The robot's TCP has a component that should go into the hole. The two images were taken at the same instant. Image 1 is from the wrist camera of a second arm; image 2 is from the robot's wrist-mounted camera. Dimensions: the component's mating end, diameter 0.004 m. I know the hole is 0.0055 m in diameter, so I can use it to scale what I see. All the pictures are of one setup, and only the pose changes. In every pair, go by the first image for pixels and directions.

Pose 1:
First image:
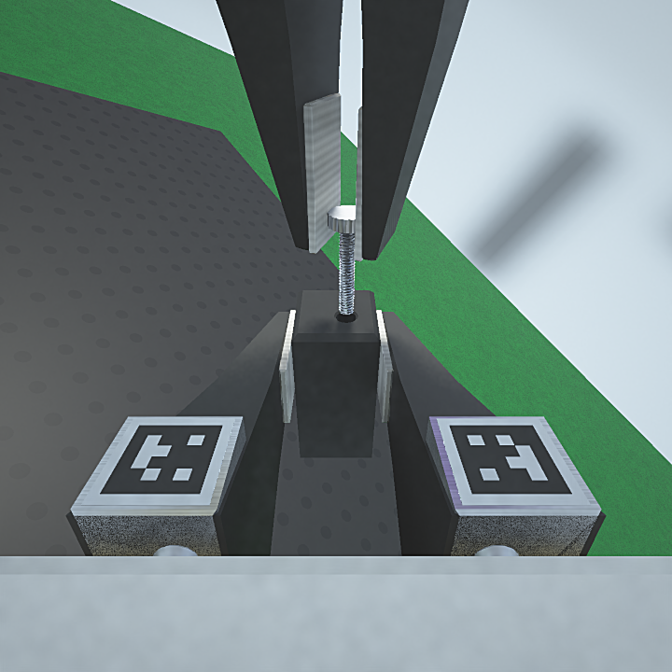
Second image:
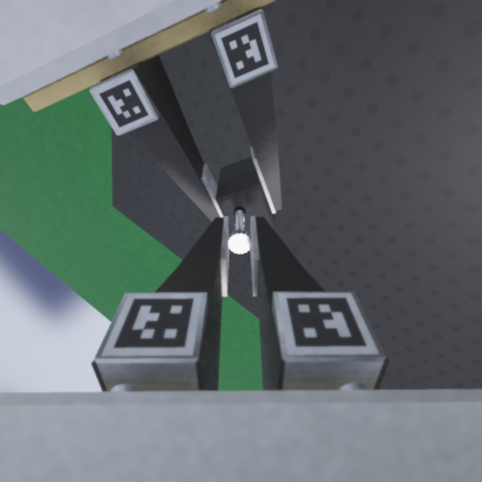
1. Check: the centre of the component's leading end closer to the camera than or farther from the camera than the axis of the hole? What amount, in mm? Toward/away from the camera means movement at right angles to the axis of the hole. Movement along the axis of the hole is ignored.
0.0 mm
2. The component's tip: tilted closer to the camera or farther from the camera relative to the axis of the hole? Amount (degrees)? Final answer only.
0°
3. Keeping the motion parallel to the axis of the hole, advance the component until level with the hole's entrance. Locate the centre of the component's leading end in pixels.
[346, 315]
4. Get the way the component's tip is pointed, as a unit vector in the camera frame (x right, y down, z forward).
[0.00, 0.81, 0.59]

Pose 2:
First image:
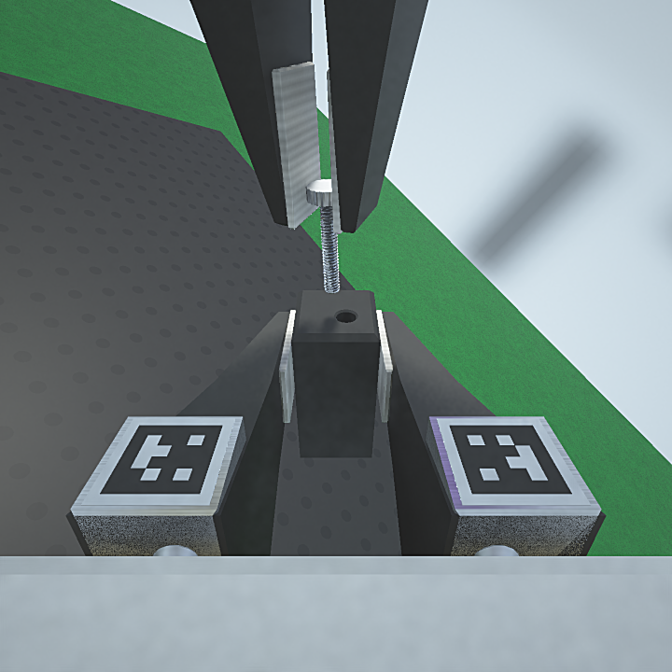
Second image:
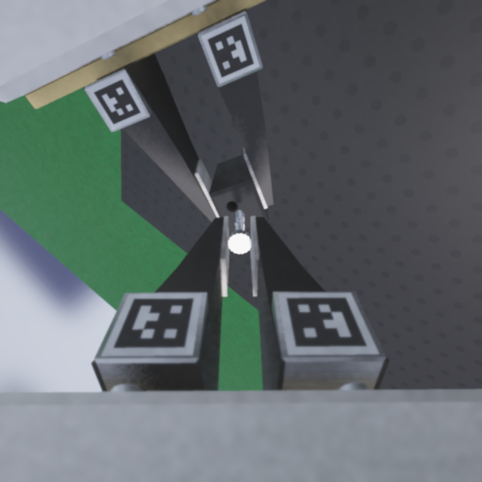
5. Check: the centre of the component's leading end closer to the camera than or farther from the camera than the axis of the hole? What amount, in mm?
1.4 mm farther
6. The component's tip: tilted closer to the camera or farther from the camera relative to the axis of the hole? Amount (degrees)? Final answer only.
0°
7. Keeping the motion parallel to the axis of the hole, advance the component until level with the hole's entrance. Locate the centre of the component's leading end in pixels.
[332, 313]
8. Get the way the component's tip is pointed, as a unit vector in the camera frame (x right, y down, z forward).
[0.04, 0.81, 0.59]
